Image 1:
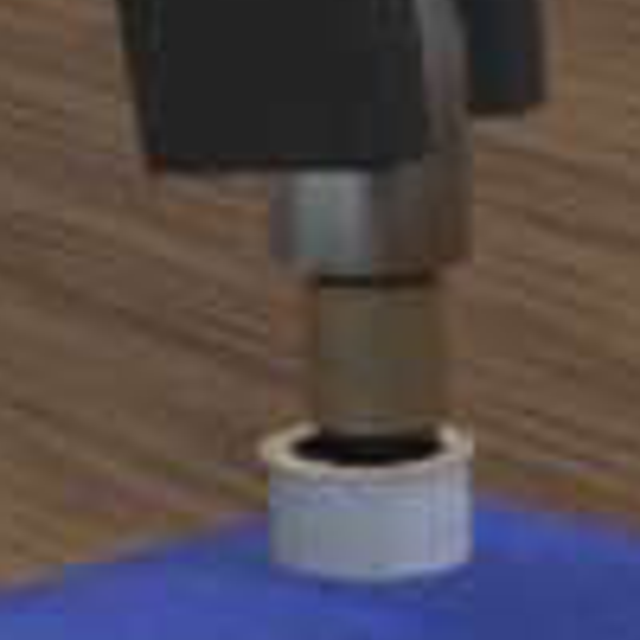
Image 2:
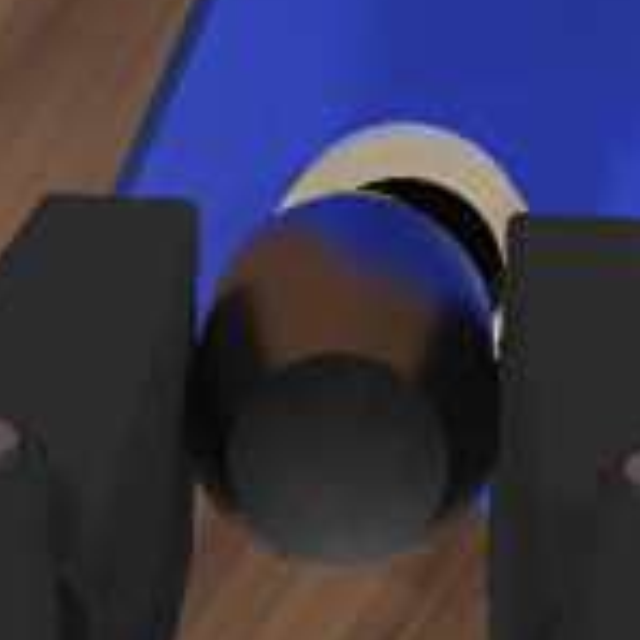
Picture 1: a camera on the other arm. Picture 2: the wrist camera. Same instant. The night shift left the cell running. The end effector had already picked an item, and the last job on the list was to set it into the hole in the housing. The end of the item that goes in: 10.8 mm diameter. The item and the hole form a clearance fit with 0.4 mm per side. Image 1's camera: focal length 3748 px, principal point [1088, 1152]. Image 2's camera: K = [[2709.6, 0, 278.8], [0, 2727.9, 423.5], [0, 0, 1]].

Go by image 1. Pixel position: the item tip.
[380, 436]
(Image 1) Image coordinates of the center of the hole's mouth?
[367, 447]
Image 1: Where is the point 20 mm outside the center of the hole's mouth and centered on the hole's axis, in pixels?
[353, 180]
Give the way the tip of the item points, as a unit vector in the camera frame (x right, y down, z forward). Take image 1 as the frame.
[-0.04, 0.90, 0.44]
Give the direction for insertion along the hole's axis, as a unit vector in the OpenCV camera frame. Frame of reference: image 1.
[-0.03, 0.90, 0.43]
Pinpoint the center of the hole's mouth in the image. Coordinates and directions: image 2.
[402, 277]
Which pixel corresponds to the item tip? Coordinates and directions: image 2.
[354, 278]
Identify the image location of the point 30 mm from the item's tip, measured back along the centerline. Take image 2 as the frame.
[342, 418]
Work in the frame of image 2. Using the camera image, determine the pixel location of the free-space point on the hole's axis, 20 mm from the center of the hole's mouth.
[398, 366]
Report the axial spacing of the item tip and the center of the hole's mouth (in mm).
0.2 mm
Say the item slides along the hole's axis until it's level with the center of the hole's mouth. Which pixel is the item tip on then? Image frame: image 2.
[355, 277]
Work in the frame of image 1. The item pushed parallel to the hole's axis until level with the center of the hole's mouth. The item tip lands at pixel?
[380, 439]
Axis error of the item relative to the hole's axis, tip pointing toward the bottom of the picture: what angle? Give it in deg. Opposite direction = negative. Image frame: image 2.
0
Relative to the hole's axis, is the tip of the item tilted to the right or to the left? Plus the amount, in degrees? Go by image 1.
0°
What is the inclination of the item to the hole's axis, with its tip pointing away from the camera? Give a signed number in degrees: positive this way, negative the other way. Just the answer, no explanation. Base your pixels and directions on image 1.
0
